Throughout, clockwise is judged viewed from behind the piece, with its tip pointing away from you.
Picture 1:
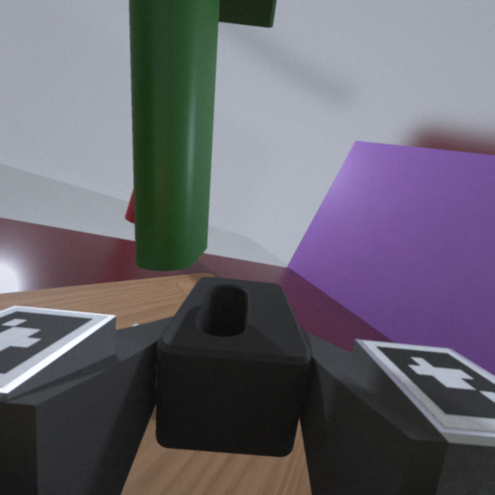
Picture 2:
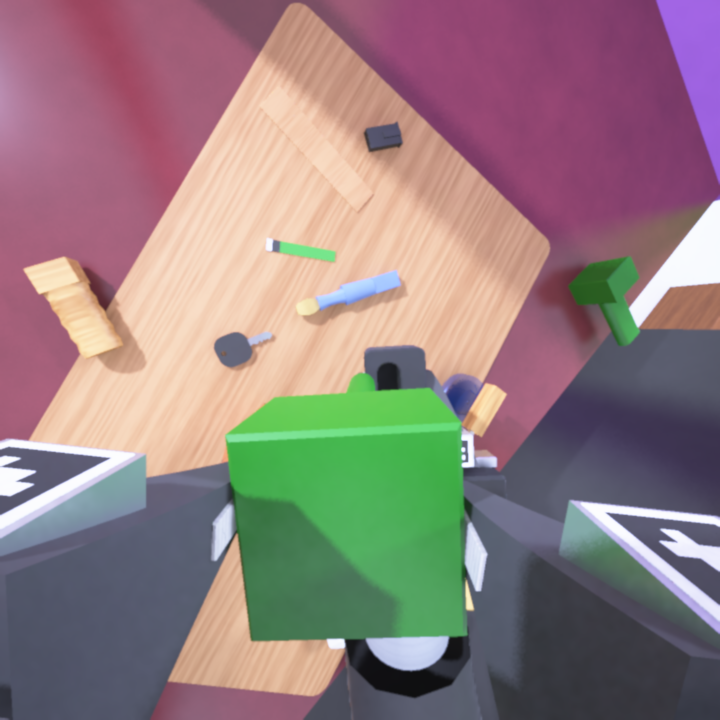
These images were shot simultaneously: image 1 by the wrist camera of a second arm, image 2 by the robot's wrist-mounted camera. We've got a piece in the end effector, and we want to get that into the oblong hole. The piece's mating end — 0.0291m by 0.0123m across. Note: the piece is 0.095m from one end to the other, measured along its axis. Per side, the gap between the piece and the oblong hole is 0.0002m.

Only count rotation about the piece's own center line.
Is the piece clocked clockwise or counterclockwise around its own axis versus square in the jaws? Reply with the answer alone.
counterclockwise
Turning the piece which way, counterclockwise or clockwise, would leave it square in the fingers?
clockwise
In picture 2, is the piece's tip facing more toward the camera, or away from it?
away
